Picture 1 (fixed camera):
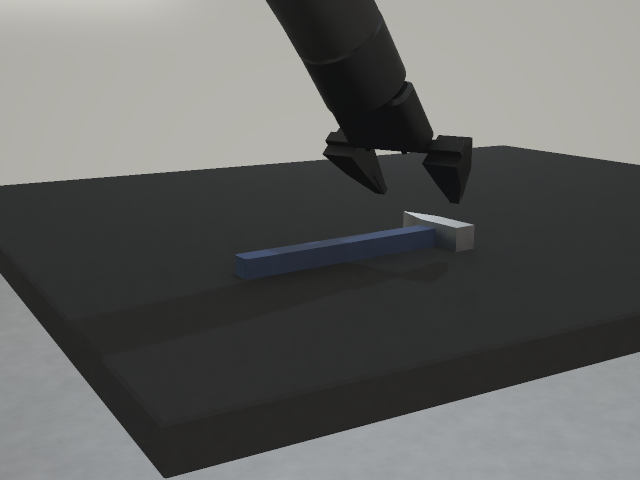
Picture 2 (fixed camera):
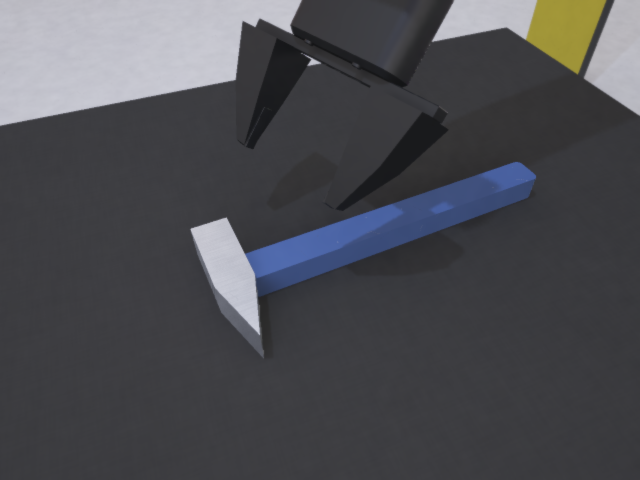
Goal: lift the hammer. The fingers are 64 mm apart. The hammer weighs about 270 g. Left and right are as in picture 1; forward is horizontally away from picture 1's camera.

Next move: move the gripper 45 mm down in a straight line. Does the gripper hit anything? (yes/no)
yes
